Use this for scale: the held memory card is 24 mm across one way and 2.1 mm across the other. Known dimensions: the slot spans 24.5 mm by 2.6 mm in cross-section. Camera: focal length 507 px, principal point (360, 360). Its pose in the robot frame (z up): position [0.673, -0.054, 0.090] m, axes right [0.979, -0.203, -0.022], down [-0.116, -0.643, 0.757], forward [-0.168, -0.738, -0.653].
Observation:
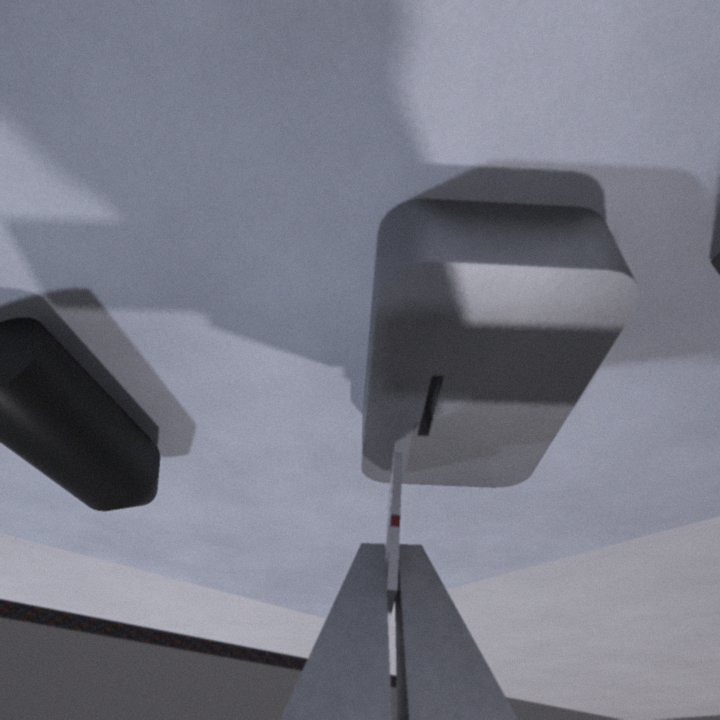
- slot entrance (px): (429, 408)
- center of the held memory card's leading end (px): (395, 475)
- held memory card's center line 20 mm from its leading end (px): (391, 552)
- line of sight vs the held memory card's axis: 62°
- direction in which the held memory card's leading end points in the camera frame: [0.09, -0.75, 0.65]
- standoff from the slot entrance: 6.7 mm
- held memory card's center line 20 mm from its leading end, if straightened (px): (396, 552)
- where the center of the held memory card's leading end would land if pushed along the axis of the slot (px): (394, 453)
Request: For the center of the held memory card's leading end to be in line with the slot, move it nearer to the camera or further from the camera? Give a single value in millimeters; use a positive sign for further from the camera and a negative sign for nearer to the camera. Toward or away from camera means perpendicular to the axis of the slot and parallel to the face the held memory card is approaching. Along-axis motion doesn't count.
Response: -20.0
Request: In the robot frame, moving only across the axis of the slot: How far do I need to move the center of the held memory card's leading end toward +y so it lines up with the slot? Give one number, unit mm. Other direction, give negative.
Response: 19.0
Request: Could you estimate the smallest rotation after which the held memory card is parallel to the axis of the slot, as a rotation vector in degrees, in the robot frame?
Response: [1, 4, 0]
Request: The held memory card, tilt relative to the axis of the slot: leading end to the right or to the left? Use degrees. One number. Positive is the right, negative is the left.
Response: 4
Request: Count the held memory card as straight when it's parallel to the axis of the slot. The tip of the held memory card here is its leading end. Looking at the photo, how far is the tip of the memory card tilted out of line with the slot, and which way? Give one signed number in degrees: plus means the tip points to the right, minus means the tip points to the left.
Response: 4°
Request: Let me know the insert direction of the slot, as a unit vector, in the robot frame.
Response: [0.00, 0.00, -1.00]
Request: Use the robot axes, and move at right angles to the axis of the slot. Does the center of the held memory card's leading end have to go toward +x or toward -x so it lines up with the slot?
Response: +x
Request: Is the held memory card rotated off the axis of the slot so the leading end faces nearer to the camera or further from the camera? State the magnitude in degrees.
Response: 1° further
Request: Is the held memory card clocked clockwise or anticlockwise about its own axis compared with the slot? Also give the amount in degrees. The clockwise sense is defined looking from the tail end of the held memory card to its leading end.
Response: 1° anticlockwise
